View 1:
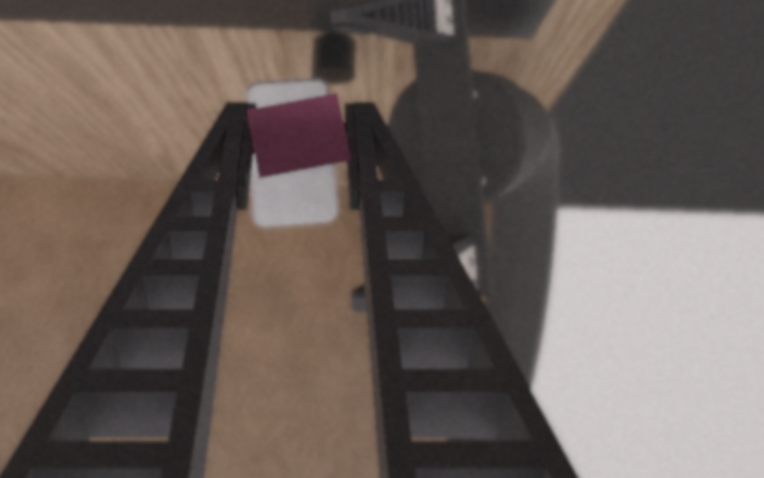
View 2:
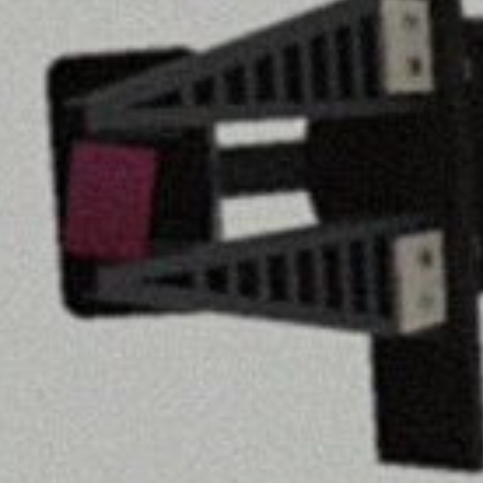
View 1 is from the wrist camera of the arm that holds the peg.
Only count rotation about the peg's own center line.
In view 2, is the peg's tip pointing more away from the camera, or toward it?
toward
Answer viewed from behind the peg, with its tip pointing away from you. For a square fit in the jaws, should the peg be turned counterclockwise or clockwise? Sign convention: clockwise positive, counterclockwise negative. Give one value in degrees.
+11
